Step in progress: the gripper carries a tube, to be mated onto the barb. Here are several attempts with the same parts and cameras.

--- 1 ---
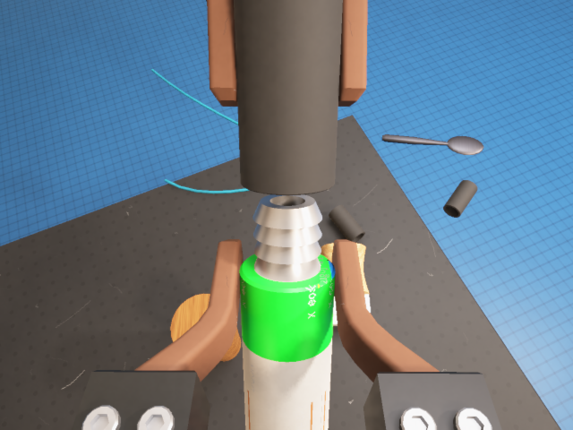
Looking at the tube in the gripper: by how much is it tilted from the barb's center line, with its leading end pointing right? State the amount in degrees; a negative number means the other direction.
0.1

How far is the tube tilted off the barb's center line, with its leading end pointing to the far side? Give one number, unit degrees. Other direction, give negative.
0.1

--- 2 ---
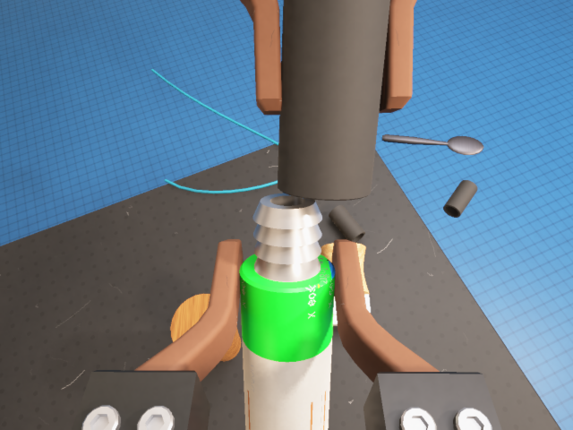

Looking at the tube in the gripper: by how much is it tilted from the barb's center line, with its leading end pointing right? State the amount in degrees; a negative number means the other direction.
-1.9

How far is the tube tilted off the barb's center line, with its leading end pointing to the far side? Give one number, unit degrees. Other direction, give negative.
-3.0

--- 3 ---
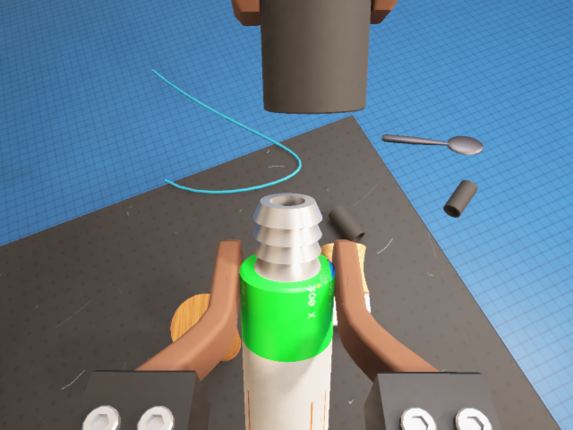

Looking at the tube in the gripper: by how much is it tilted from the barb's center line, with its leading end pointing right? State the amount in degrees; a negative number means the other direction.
1.2

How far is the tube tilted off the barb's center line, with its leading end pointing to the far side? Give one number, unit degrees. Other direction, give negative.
1.5

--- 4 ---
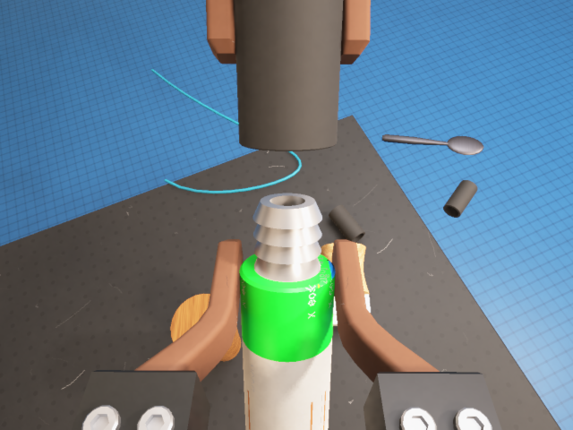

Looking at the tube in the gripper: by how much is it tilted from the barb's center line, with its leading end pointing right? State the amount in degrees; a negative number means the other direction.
0.0

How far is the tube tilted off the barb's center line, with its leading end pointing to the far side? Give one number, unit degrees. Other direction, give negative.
0.0

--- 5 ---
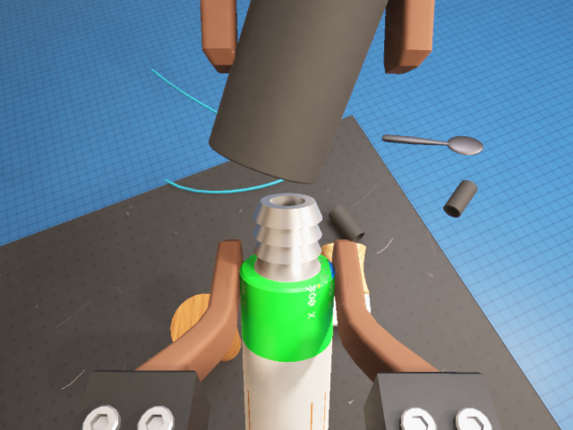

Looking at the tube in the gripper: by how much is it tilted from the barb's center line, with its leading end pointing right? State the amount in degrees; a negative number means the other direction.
-19.8

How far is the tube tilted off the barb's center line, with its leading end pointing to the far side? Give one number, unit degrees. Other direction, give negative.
-0.9

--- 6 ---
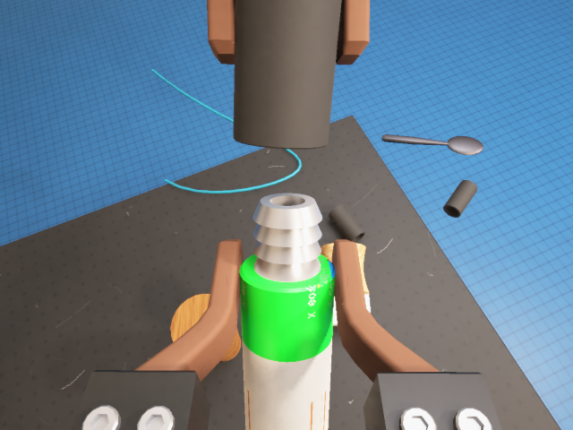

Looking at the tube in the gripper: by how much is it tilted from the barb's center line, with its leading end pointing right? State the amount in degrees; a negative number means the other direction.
-3.4

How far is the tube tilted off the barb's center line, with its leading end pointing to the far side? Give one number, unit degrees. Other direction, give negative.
-0.2

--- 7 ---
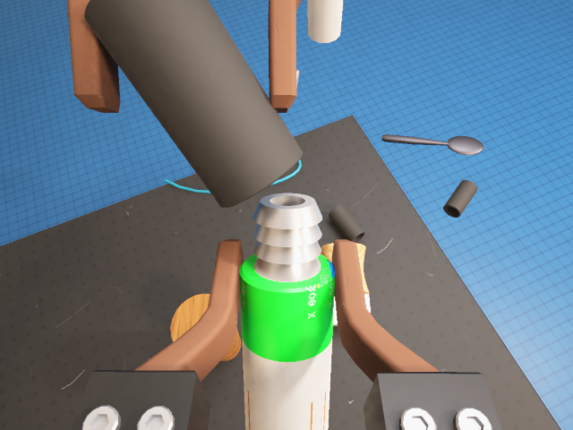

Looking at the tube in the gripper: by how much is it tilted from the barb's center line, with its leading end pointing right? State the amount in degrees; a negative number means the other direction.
32.5

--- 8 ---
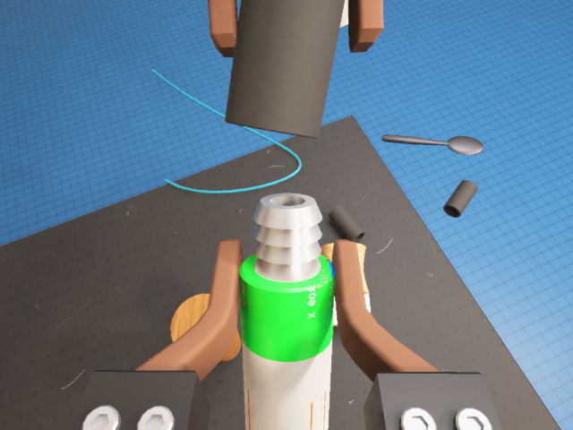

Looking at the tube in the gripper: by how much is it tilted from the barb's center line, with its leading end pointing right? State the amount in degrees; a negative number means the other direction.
-9.9

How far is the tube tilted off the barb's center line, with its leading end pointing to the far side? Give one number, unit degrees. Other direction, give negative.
-5.9
